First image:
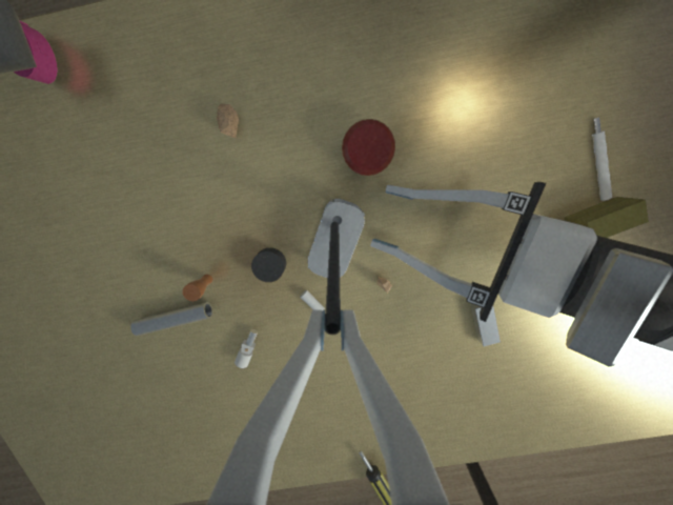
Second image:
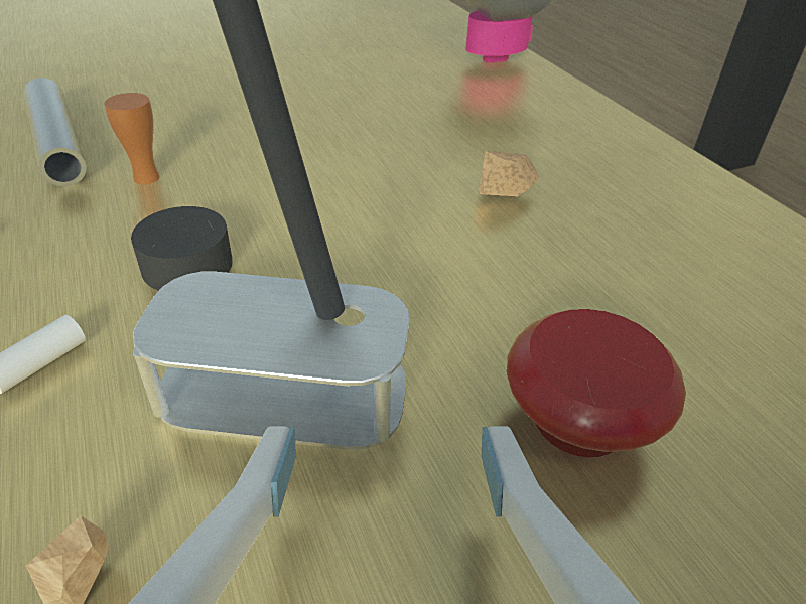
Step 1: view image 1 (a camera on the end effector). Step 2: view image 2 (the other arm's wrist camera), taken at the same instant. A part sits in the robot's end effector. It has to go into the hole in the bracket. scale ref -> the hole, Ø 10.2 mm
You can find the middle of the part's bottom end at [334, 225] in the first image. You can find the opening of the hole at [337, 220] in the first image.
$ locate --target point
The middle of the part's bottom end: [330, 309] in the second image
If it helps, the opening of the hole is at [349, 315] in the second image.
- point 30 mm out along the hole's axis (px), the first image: [337, 225]
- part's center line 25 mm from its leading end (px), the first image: [334, 235]
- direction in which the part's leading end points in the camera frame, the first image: [0.00, -0.45, 0.89]
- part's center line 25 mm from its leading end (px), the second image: [311, 248]
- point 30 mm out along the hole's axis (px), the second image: [346, 237]
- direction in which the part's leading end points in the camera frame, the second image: [0.15, 0.73, 0.67]
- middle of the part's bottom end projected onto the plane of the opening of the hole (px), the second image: [330, 312]
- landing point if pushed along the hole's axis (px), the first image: [334, 225]
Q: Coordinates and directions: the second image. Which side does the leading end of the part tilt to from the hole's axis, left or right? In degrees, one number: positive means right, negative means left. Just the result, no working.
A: 10
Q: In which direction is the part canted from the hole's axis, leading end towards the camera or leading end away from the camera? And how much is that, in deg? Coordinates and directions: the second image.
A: away, 1°
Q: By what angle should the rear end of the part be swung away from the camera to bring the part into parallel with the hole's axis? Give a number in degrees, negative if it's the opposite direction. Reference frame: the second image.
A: 1
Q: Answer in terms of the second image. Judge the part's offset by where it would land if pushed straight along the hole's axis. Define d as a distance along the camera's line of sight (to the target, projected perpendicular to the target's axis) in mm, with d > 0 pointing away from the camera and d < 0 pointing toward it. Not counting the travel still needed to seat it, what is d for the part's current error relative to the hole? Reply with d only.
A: 2
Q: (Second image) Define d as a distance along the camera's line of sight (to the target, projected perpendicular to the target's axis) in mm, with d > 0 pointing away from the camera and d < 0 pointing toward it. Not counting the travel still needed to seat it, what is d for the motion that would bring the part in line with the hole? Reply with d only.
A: -2
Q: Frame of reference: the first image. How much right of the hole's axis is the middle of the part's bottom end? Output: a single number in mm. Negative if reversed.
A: -3
